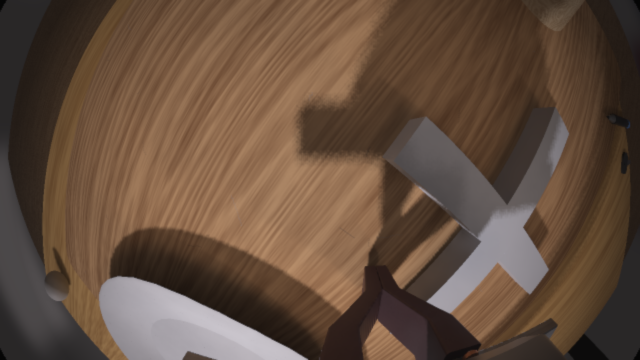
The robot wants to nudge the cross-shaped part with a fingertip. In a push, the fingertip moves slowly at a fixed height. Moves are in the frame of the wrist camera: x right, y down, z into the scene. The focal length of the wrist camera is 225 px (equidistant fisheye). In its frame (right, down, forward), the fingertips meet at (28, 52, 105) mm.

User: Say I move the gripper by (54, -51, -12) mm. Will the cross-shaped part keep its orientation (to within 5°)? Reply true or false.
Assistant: false
